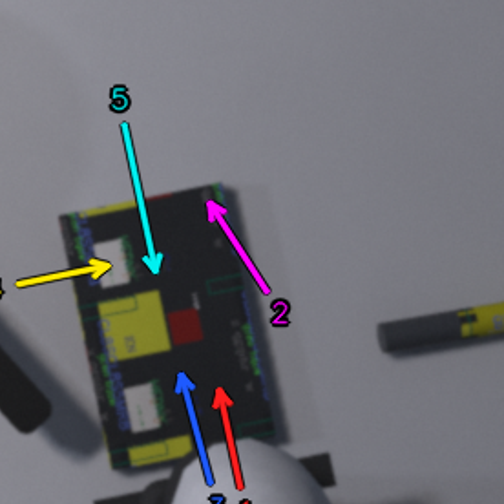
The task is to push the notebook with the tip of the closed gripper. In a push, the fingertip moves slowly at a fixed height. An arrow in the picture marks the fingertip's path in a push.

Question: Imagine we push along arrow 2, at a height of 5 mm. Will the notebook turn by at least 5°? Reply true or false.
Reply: true
